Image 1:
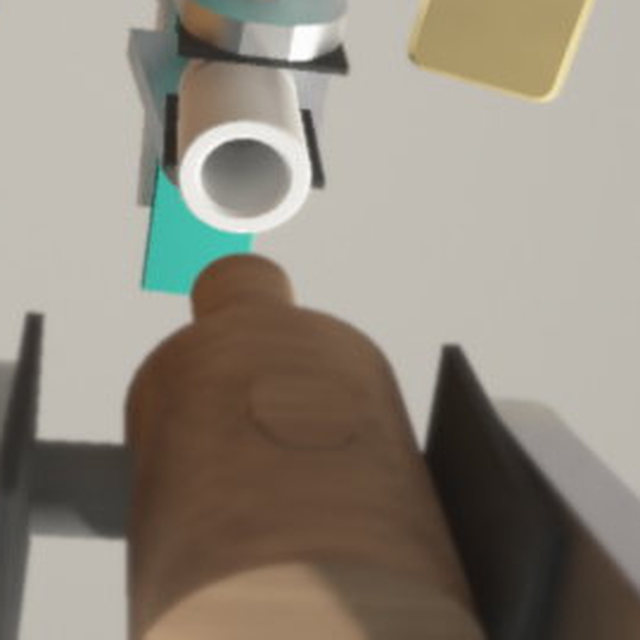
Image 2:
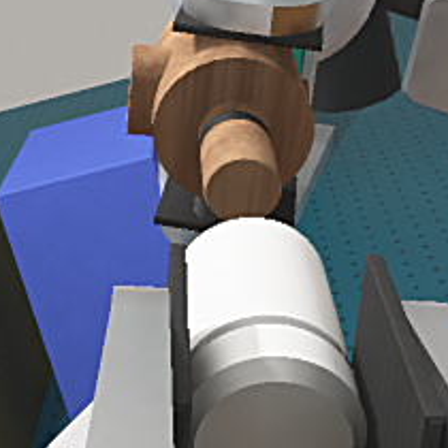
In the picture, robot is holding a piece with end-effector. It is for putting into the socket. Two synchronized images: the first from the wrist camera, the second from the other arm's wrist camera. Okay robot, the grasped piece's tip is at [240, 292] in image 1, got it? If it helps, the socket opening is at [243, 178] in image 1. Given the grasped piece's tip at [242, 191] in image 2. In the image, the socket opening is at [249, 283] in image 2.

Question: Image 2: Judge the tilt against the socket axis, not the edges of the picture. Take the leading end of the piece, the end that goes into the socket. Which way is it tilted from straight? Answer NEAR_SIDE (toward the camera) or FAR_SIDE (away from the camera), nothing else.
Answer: FAR_SIDE
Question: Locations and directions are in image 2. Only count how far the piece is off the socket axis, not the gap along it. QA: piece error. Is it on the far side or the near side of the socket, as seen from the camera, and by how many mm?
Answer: Far side, 2 mm
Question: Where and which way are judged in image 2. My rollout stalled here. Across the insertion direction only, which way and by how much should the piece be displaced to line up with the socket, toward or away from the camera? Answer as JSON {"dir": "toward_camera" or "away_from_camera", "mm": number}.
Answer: {"dir": "toward_camera", "mm": 2}
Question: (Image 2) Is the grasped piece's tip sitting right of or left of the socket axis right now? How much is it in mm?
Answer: Right, 1 mm
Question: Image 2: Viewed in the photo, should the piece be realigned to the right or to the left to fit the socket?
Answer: Left
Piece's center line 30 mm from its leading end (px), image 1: [285, 556]
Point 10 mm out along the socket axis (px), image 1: [247, 225]
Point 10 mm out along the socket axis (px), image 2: [242, 234]
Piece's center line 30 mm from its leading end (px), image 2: [227, 90]
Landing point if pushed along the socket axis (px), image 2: [259, 295]
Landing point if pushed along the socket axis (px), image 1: [232, 168]
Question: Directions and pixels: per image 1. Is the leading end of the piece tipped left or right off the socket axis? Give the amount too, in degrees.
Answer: Left, 4°
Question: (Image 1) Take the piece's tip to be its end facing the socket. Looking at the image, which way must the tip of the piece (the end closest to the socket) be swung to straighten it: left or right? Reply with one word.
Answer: right
